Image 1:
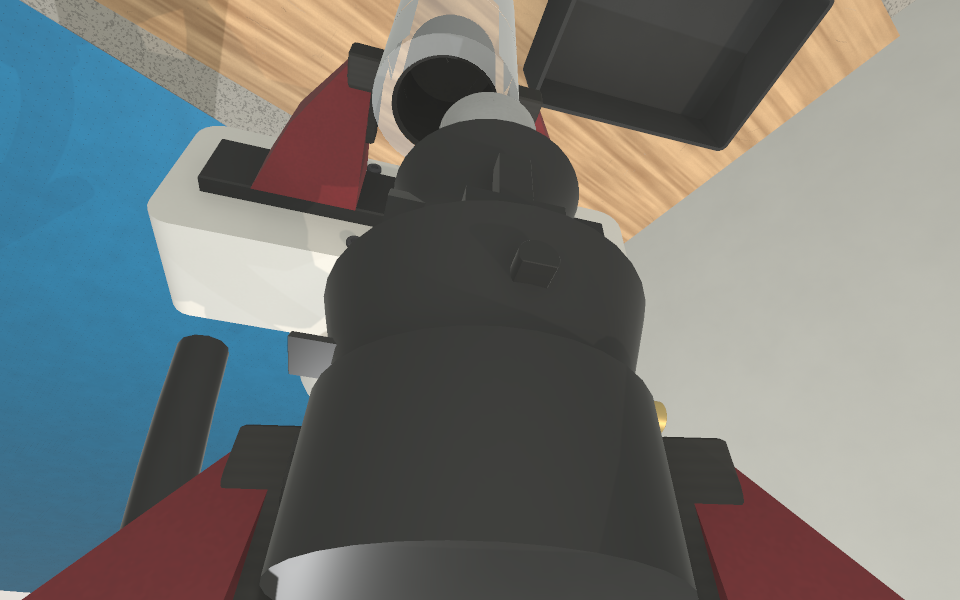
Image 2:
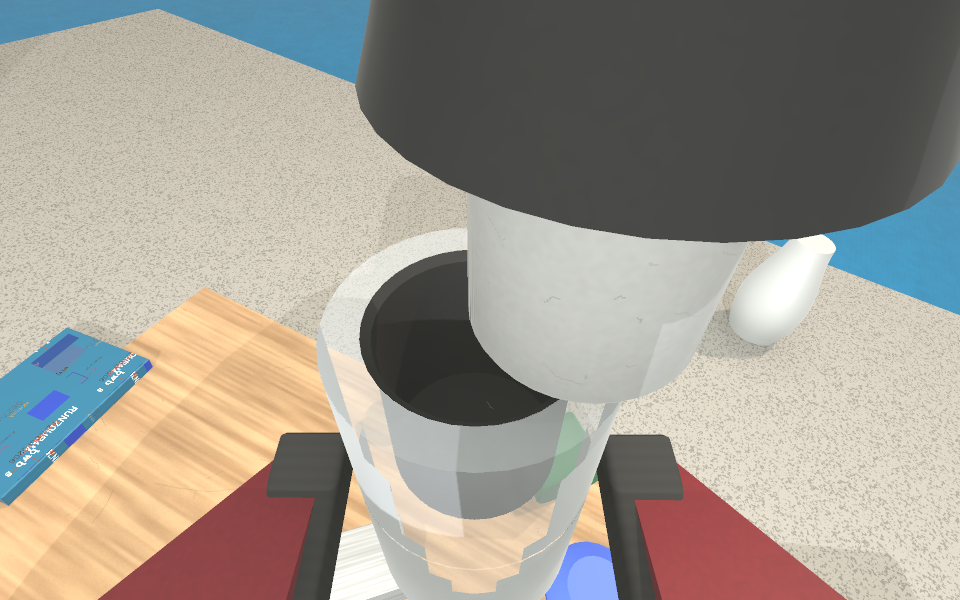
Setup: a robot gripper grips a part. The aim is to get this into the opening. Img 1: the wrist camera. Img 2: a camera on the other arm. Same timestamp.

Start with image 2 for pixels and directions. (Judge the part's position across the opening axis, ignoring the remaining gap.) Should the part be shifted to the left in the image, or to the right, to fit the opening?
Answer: It should be shifted to the left.
